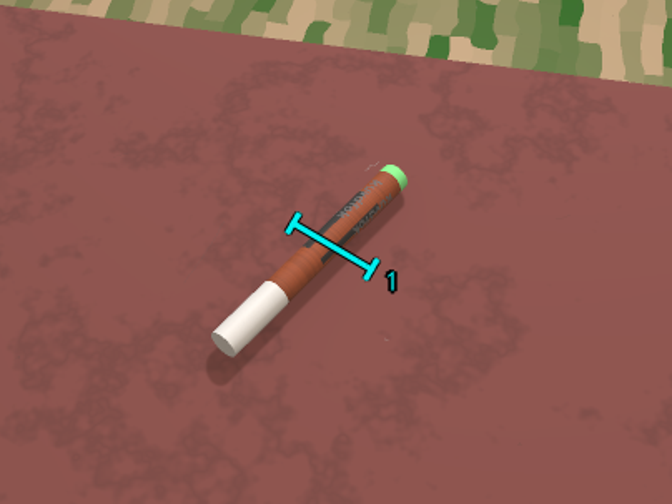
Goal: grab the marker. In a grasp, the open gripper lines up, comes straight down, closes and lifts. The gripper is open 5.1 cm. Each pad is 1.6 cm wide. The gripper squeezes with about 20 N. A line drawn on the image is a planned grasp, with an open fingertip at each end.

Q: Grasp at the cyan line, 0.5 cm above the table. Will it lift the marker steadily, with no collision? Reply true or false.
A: true
